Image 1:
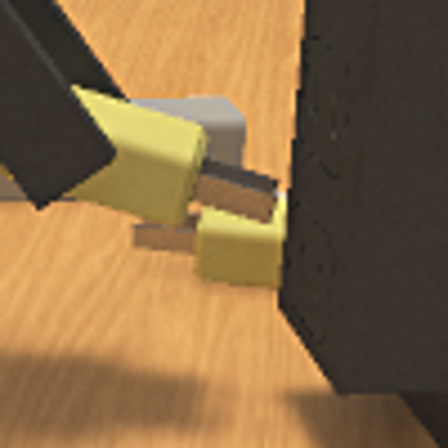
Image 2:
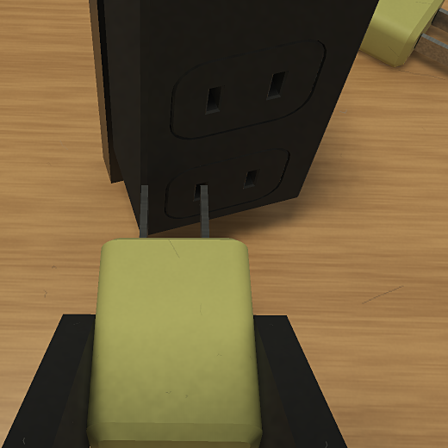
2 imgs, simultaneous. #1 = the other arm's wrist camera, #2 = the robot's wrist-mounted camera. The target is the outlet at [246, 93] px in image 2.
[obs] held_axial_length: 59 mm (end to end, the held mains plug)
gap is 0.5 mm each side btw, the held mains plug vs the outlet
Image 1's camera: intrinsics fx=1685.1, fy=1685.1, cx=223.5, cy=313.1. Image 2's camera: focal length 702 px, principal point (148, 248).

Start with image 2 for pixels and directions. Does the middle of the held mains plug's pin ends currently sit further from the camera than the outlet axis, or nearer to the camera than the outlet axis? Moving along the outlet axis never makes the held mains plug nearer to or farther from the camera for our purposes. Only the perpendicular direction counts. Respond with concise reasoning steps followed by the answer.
Image 2: tip at (174, 193), outlet at (246, 93)
Image 1: tip at (274, 202), outlet at (324, 107)
Let g be the gap along the axis, d the offset away from image 2's camera, and s the offset to the right in image 2
s ≈ -20.8 mm
In image 2 it looks 13.3 mm out along the axis: 0.84 g + 0.54 d + 0.05 s = 13.3
In image 1 it looks 19.9 mm across the axis (down is positive): 1.0 d + 0.01 s = 19.9
Solving: g = 4.1 mm, d = 20.1 mm
=> further
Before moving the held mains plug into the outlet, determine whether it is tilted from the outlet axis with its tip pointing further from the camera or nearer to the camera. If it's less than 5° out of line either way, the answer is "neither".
further
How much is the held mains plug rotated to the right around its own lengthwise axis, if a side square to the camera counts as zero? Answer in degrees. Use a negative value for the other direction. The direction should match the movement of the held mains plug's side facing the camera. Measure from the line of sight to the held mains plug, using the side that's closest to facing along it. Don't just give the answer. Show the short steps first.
Across its tip, its midline runs from (141, 193) to (206, 193)
Square to the camera, that would run from (141, 193) to (206, 193)
So it's rolled about 0°
=> 0
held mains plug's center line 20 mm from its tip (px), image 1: (183, 174)
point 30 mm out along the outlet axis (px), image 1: (177, 107)
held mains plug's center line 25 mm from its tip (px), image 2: (174, 288)
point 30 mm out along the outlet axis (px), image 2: (303, 227)
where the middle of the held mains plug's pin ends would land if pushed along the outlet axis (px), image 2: (168, 177)
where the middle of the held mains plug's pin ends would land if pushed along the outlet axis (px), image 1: (293, 201)
